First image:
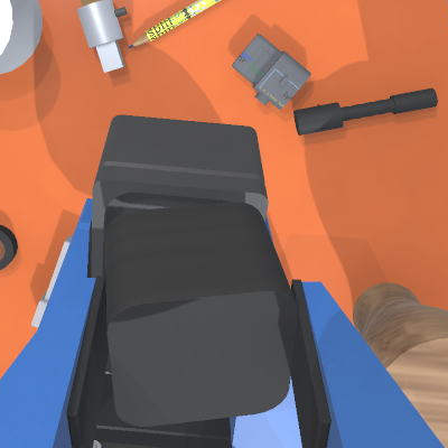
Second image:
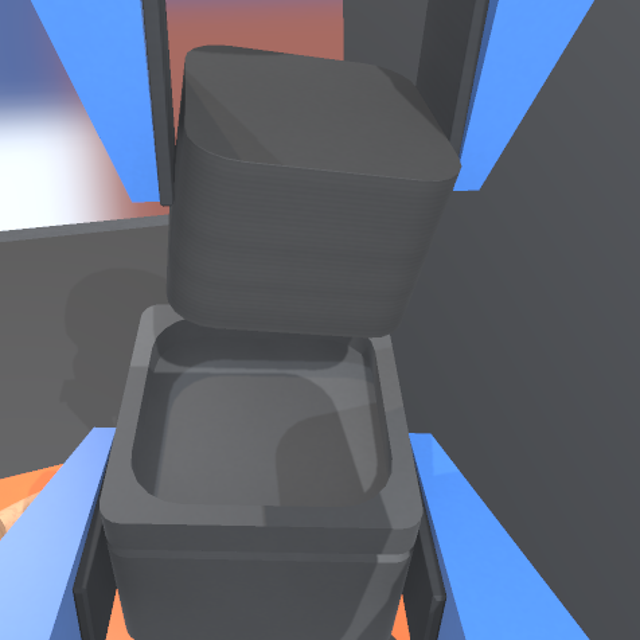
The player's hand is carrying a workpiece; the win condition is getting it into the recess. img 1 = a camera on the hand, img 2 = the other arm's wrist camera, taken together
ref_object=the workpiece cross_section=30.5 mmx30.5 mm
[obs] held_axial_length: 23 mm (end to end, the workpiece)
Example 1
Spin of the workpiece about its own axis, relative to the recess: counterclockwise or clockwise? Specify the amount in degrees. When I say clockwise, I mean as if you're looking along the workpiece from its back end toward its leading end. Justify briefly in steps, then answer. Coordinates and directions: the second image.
Across its leading end, its midline runs from (167, 246) to (385, 264)
Matched to the recess, that would run from (168, 240) to (387, 271)
So it's rolled about 6° counterclockwise
Final answer: counterclockwise, 6 degrees

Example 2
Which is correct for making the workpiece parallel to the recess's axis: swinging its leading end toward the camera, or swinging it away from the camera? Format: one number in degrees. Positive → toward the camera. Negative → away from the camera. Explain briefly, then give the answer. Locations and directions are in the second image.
Leading end at (279, 255)
20 mm back along its center line: (309, 125)
If it were straight, that would be at (283, 123)
The difference has a component of 0.5 px away from the camera
At about 3.79 px/mm, that's 0.5 / 3.79 = 0.1 mm
Its back end leans asin(0.1 / 20) = 0° that way
Final answer: 0

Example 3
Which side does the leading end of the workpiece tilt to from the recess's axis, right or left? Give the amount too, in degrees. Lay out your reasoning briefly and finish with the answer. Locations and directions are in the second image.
Leading end at (279, 255)
20 mm back along its center line: (309, 125)
If it were straight, that would be at (283, 123)
The difference has a component of 25.7 px right
At about 8.33 px/mm, that's 25.7 / 8.33 = 3.1 mm
Its back end leans asin(3.1 / 20) = 9° that way, so its leading end points left
Final answer: left, 9 degrees

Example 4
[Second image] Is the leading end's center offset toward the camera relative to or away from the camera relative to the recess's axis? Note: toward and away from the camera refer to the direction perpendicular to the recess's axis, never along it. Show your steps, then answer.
The second image: leading end at (279, 255), recess at (262, 398)
The first image: leading end at (185, 267), recess at (174, 254)
Let g be the gap along the axis, d the offset away from the second image's camera, and s the offset to the right in the second image
s ≈ 1.8 mm
In the second image it looks 19.2 mm out along the axis: 0.66 g + 0.75 d - 0.01 s = 19.2
In the first image it looks 2.4 mm out along the axis: 0.67 g - 0.75 d + 0.04 s = 2.4
Solving: g = 16.2 mm, d = 11.4 mm
Final answer: away
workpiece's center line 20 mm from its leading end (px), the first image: (201, 350)
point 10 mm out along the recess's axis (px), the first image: (172, 285)
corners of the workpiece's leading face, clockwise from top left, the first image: (102, 212), (265, 199), (256, 313), (113, 328)
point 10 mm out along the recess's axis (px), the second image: (263, 346)
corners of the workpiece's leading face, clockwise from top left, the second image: (170, 185), (364, 204), (413, 341), (164, 325)
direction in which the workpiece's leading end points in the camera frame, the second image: [-0.17, 0.79, 0.59]
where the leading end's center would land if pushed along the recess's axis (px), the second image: (276, 341)
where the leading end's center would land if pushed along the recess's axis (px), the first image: (187, 216)

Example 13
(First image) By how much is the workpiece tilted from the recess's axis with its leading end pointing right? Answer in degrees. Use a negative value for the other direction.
-9

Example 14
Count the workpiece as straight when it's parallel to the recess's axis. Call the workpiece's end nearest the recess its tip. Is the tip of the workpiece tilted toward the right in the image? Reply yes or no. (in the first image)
no
